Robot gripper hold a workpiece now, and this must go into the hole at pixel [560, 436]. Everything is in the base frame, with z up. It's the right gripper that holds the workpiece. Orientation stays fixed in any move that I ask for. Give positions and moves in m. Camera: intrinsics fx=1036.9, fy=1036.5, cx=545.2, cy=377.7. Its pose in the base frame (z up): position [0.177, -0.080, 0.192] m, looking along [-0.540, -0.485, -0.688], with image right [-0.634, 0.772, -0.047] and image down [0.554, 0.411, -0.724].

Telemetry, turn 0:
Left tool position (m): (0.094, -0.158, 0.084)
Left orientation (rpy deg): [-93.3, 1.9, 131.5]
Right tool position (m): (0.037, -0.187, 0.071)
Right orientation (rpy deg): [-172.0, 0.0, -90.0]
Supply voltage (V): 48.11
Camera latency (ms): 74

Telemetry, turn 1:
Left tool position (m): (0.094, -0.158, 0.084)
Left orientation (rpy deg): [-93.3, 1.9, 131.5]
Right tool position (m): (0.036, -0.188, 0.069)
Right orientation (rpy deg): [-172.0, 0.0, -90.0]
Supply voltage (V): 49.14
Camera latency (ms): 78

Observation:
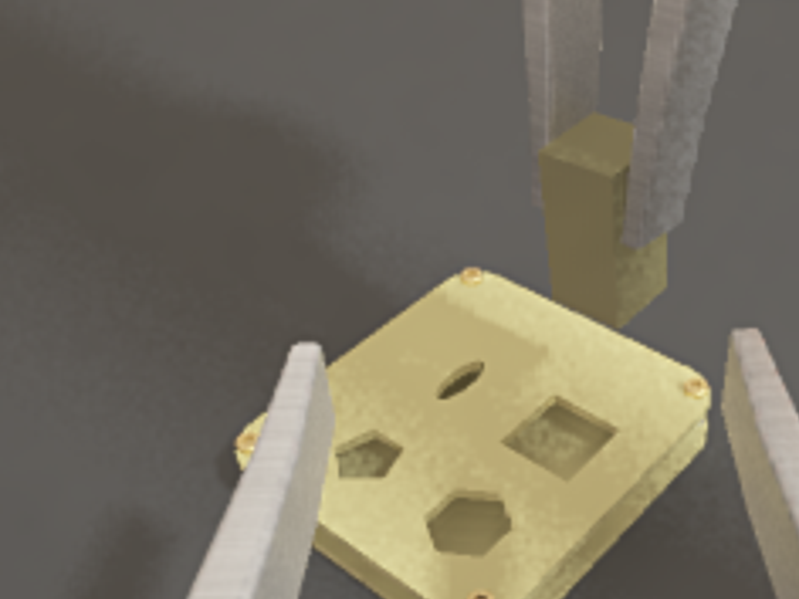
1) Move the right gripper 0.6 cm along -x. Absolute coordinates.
(0.030, -0.188, 0.069)
